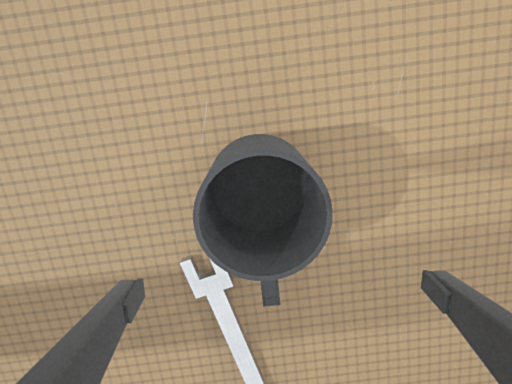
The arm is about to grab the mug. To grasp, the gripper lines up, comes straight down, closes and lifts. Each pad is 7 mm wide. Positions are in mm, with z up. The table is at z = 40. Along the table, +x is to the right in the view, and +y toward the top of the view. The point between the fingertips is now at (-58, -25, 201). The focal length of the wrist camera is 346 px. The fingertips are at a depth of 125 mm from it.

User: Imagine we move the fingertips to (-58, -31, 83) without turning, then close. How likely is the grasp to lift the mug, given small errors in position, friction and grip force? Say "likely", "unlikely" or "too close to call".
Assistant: likely

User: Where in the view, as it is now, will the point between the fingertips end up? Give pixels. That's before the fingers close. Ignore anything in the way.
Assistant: (266, 201)

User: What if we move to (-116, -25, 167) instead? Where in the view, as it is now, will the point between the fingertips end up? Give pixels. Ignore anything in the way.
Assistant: (147, 244)

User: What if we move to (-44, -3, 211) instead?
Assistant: (330, 236)

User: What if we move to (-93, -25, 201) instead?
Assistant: (184, 283)

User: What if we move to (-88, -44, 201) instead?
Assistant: (202, 327)

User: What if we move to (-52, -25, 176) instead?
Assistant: (291, 252)

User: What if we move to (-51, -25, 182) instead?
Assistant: (295, 258)

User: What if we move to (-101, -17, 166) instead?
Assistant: (180, 227)

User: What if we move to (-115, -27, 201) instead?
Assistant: (125, 287)
